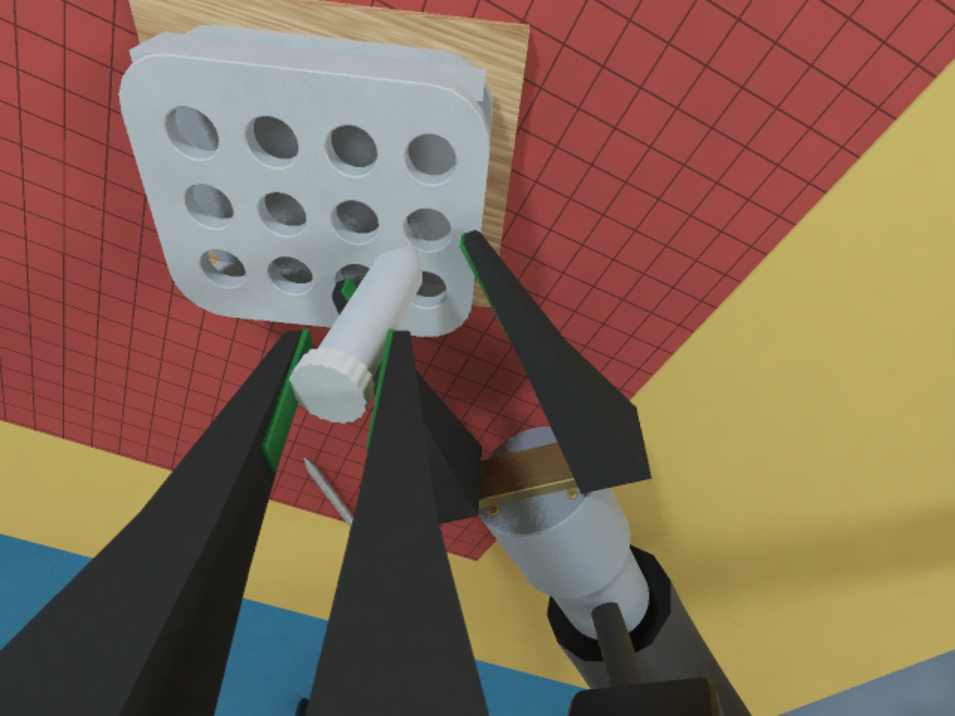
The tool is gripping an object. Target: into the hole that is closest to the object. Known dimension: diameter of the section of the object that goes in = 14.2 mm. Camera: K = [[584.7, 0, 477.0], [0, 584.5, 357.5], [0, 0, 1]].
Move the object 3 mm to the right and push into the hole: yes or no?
No. Swing the object's back end 9° to the right and 3° toward the viewer, pivoting on its tip. Then make that move, and slide it straight in.
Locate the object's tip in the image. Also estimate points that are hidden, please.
(411, 250)
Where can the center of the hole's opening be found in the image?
(427, 230)
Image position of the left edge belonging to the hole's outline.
(404, 224)
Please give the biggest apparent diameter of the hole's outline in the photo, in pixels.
47
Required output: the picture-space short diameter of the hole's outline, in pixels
41
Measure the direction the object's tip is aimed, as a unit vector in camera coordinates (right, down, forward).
[0.21, -0.64, 0.74]
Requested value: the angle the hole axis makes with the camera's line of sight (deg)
30
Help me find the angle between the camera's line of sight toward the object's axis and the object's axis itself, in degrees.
36
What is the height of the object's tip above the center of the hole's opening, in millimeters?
14
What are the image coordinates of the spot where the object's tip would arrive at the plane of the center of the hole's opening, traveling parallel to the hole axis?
(417, 227)
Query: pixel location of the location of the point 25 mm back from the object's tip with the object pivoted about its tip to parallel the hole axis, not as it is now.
(399, 298)
